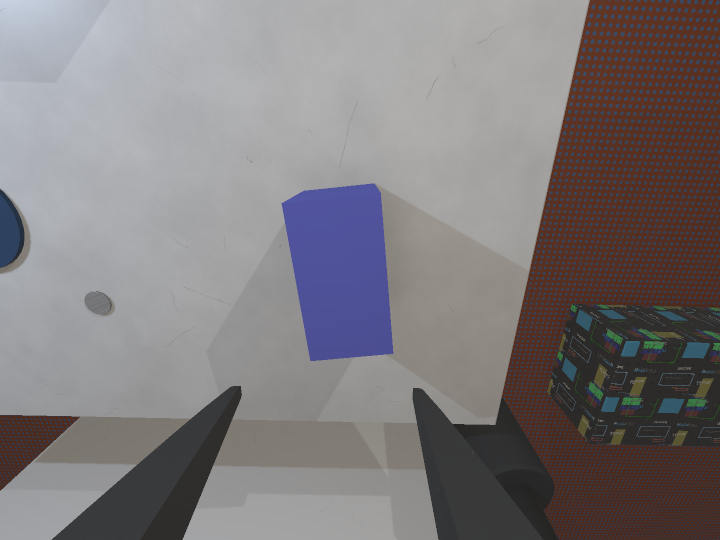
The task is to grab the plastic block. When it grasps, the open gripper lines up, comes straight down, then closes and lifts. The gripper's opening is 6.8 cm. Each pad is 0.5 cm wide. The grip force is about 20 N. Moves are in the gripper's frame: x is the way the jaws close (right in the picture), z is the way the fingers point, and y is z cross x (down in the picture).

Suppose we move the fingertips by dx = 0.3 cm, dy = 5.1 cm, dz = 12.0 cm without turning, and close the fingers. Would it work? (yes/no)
no

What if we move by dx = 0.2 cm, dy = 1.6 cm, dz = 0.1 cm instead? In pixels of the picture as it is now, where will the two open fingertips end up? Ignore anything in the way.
(251, 419) and (413, 421)

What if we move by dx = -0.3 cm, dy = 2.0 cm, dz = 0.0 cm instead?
(239, 429) and (402, 430)

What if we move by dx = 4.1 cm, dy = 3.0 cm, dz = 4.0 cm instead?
(347, 385) and (471, 387)

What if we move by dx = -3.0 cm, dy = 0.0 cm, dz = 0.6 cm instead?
(173, 379) and (338, 381)
